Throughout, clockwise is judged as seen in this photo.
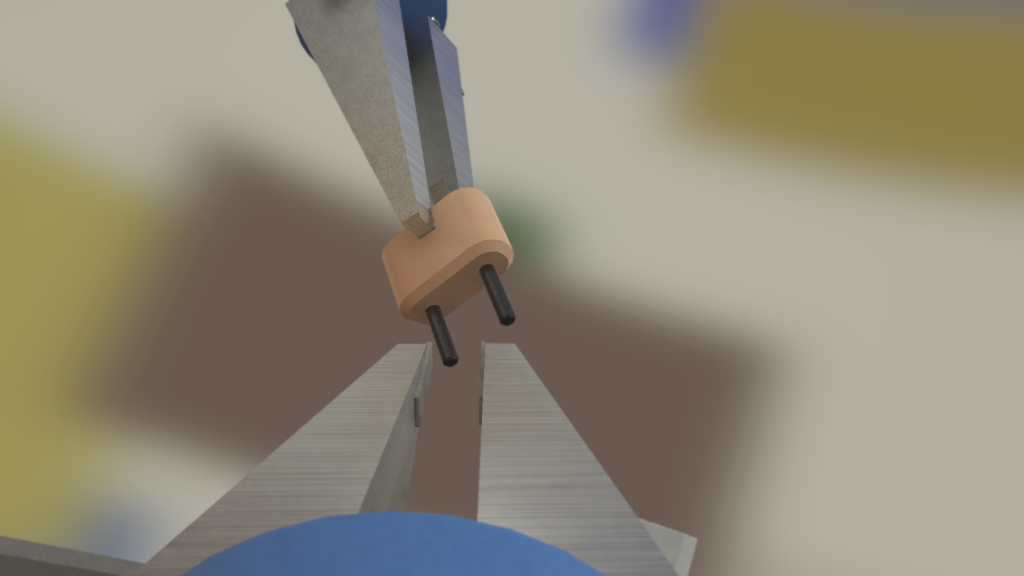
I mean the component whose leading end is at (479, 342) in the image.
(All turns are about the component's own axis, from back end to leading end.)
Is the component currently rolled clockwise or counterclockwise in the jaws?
Counterclockwise
